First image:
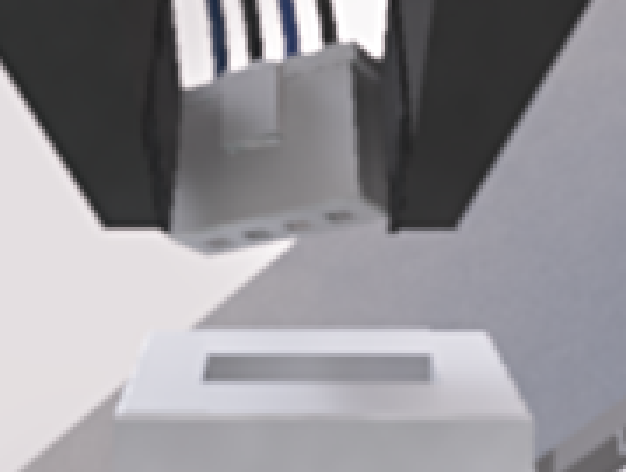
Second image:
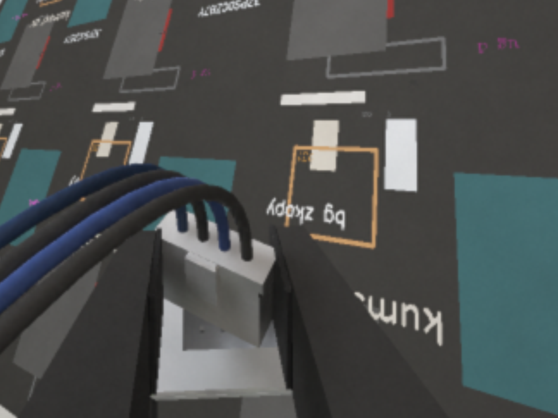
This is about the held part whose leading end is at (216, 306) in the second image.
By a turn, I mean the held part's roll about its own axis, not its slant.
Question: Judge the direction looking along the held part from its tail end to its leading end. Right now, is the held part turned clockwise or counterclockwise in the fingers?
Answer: Clockwise
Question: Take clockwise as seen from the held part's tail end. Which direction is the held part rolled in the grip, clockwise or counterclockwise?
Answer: Clockwise
